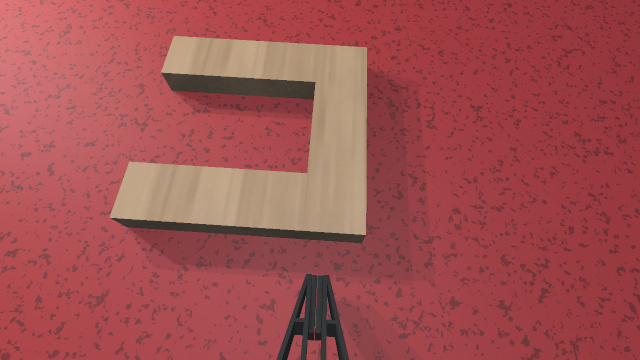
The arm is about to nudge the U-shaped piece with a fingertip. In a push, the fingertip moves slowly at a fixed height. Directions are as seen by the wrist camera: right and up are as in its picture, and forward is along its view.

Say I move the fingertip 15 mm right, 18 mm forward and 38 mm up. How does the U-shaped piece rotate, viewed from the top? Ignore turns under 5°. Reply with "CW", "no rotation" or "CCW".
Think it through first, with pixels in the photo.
The push goes from (317, 279) to (351, 183).
In the photo, it goes mostly up.
The center of mass is at (273, 130).
The push's line passes right of the center of mass.
Pushing up, right of the center of mass, turns it counterclockwise.
Answer: CCW
